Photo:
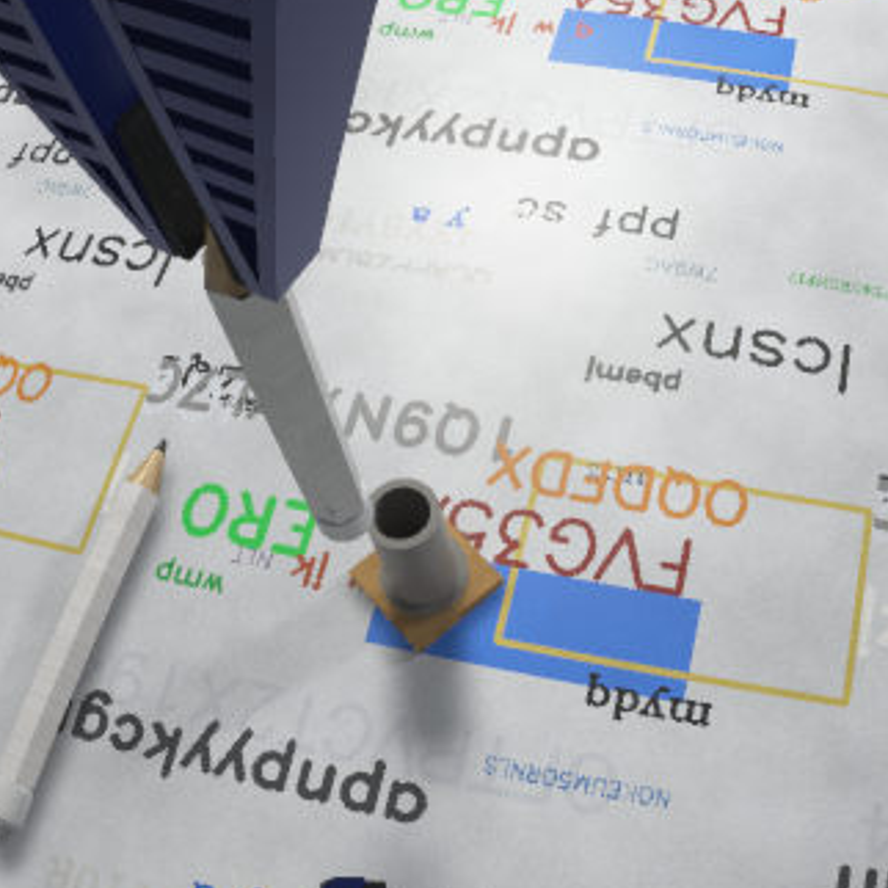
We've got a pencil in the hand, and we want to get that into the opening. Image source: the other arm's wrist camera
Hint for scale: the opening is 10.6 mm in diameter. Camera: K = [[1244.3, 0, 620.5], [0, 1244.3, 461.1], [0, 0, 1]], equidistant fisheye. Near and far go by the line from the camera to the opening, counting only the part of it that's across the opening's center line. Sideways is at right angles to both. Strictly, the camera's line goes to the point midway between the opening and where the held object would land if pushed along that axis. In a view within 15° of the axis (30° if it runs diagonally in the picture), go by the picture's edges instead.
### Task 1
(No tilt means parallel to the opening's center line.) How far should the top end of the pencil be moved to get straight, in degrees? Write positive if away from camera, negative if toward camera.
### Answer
+5°
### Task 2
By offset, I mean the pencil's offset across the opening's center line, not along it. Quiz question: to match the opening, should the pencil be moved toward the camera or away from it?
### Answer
Away from it
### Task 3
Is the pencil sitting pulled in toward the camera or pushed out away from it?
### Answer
Pulled in toward the camera, 5.6 mm.
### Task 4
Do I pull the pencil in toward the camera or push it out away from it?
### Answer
Push it out away from the camera, 5.6 mm.
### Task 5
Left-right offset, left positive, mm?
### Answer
9.3 mm
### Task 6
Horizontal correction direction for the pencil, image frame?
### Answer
right
